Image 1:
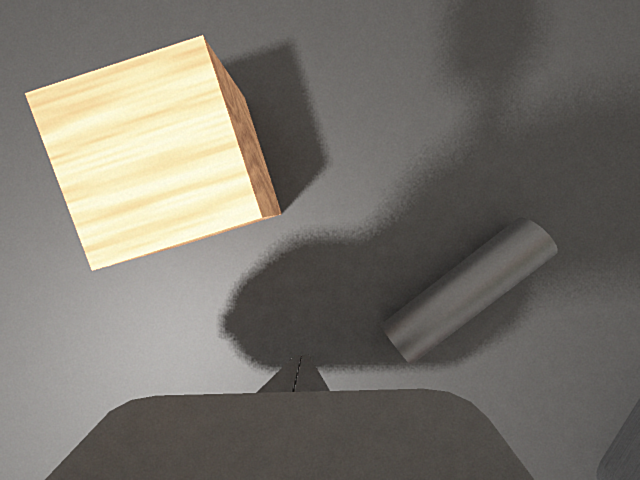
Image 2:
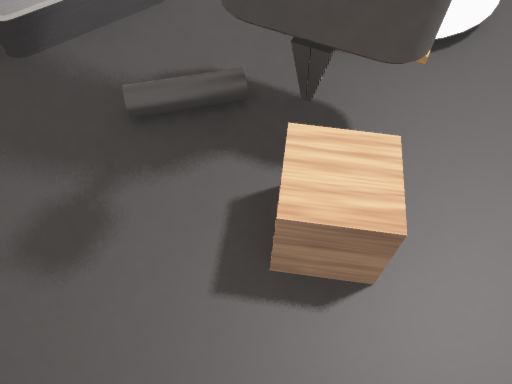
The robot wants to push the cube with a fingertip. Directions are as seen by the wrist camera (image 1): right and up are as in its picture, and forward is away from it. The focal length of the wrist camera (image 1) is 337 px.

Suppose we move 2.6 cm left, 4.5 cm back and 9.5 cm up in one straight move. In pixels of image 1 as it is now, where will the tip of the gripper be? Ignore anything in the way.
[221, 146]

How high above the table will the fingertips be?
4.4 cm

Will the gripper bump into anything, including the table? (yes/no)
yes

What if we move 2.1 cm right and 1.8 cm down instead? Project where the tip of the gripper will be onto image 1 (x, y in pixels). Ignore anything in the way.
[345, 405]
